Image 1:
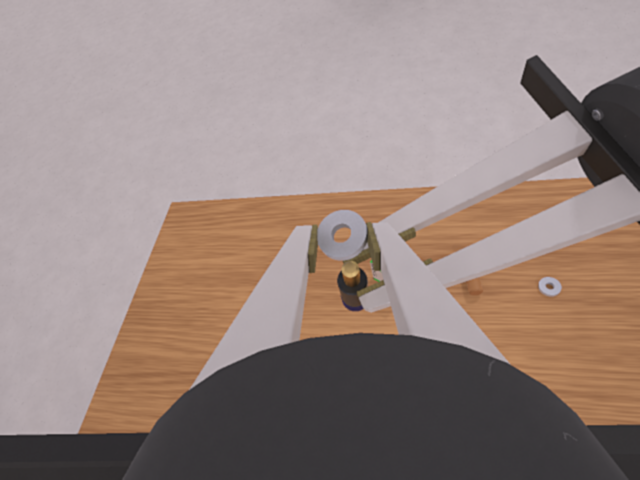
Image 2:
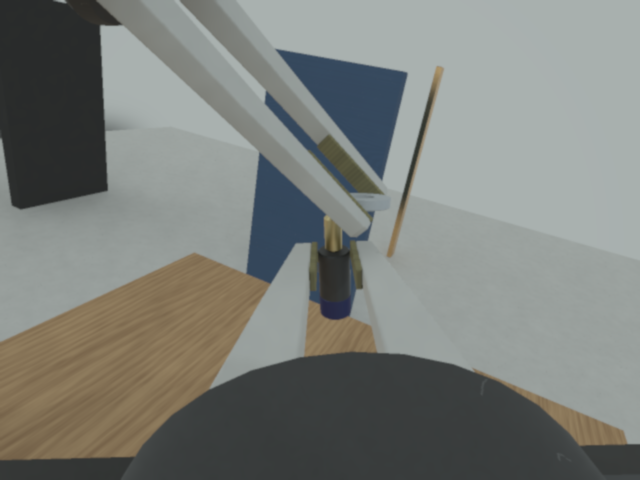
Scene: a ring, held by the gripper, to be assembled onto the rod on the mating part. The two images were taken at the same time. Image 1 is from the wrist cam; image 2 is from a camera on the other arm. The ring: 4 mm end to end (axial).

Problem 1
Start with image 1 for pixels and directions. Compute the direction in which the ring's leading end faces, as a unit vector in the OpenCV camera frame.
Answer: [0.31, 0.38, 0.87]

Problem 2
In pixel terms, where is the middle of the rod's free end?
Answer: (350, 268)

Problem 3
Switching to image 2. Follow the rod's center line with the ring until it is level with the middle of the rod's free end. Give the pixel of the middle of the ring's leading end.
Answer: (363, 215)

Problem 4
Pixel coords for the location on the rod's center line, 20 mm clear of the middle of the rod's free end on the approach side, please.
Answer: (331, 168)

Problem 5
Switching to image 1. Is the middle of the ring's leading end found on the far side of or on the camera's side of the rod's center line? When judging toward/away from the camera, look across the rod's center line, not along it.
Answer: Far side

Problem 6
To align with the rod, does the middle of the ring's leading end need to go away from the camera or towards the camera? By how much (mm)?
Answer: Towards, 13 mm

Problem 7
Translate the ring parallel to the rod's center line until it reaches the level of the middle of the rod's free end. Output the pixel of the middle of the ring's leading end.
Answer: (344, 240)

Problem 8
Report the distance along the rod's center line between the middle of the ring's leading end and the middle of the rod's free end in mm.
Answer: 4 mm

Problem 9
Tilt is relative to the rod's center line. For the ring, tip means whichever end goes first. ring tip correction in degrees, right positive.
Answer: -11

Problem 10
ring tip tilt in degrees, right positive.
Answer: 11

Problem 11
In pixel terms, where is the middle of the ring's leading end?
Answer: (343, 236)

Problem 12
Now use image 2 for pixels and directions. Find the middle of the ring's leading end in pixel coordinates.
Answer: (363, 206)

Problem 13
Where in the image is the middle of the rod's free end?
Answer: (332, 214)

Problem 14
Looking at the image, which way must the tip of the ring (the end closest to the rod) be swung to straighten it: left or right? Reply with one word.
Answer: right

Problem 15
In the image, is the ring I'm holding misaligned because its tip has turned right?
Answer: No
